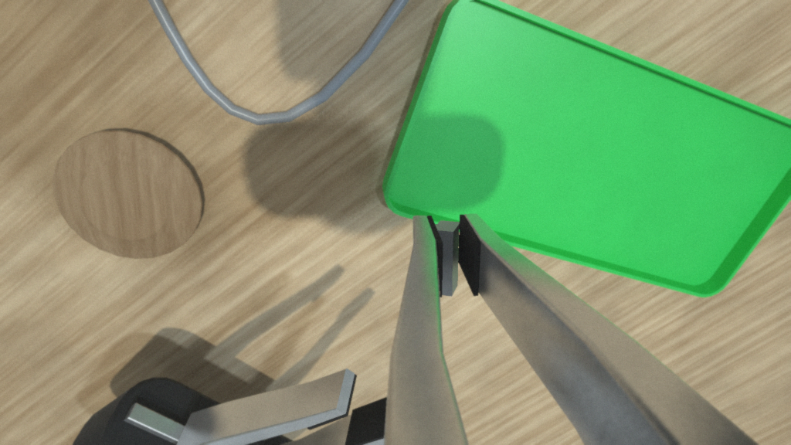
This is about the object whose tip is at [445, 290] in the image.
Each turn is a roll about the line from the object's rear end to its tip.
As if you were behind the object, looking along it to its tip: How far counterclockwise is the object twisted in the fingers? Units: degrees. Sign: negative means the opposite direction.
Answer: -23

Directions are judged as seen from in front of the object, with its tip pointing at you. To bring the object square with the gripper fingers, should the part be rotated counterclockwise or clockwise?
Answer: clockwise

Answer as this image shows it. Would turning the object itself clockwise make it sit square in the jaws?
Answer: no
